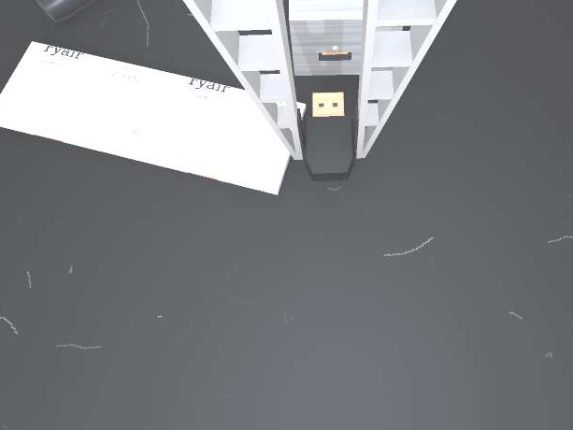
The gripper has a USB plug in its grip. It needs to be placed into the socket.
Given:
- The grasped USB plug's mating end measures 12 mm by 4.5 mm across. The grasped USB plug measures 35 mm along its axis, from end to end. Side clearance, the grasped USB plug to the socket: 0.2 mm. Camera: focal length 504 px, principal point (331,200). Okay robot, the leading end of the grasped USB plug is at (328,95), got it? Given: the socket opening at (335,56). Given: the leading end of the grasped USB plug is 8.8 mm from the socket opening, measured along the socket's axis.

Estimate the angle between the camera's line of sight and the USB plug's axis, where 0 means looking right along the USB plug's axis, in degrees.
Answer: 57
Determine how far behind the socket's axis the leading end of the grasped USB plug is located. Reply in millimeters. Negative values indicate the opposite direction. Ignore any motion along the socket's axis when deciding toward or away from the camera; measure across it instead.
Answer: 12.3
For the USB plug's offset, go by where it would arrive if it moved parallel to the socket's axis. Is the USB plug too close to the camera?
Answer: No.
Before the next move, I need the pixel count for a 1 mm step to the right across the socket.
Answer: 2.7
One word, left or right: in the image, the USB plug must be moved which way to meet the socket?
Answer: right
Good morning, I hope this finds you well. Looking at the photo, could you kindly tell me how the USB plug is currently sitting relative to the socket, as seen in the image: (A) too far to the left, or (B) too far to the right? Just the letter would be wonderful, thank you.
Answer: A
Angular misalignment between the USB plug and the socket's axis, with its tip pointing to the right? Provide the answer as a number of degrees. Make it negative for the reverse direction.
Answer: 0
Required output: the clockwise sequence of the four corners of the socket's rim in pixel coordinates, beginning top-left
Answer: (318,52), (351,52), (351,60), (318,60)
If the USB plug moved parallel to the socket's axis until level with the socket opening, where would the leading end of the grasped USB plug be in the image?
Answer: (327,76)
